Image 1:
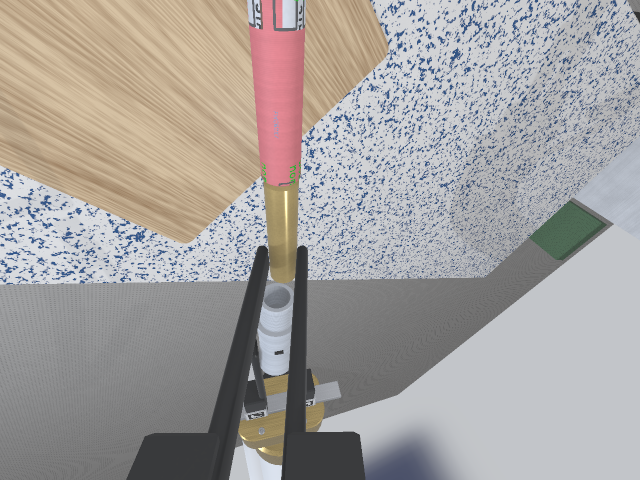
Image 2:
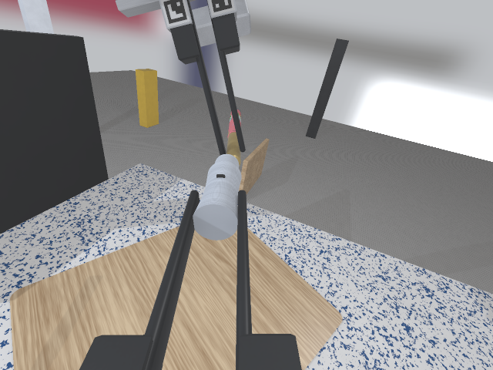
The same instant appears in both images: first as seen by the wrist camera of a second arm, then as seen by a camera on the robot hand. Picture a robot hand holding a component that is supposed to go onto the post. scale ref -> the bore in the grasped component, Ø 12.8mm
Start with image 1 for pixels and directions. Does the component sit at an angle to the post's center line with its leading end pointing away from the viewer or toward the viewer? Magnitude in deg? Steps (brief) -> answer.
Leading end at (276, 296)
50 mm back along its center line: (276, 347)
If it were straight, that would be at (279, 344)
The difference has a component of 3.1 px toward the viewer
At about 1.64 px/mm, that's 3.1 / 1.64 = 1.9 mm
Its rear end leans asin(1.9 / 50) = 2° that way, so its leading end points away from the viewer
=> 2 deg away

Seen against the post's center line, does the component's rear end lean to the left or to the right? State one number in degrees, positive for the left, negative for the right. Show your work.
Leading end at (276, 296)
50 mm back along its center line: (276, 347)
If it were straight, that would be at (279, 344)
The difference has a component of 3.2 px to the left
At about 1.72 px/mm, that's 3.2 / 1.72 = 1.9 mm
Its rear end leans asin(1.9 / 50) = 2° that way, so its leading end points to the right
=> 2

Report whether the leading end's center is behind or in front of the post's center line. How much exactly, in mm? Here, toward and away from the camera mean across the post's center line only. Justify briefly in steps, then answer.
Image 1: leading end at (276, 296), post at (283, 275)
Image 2: leading end at (227, 165), post at (233, 163)
Let g be the gap along the axis, d the offset away from image 1's camera, and s the offset to the right in image 1
s ≈ -3.5 mm
In image 1 it looks 10.1 mm out along the axis: 0.61 g - 0.79 d - 0.02 s = 10.1
In image 2 it looks 1.6 mm out along the axis: 0.46 g + 0.88 d - 0.15 s = 1.6
Solving: g = 10.7 mm, d = -4.4 mm
=> 4.4 mm in front

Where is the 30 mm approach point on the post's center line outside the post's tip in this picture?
(284, 309)

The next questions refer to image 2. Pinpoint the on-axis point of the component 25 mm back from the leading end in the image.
(223, 182)

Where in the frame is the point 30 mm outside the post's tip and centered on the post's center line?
(231, 184)

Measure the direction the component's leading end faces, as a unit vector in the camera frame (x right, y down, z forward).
[0.03, -0.50, 0.86]

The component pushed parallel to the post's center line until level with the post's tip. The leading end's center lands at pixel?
(227, 158)

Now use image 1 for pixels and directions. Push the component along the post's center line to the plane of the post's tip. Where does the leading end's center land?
(276, 283)
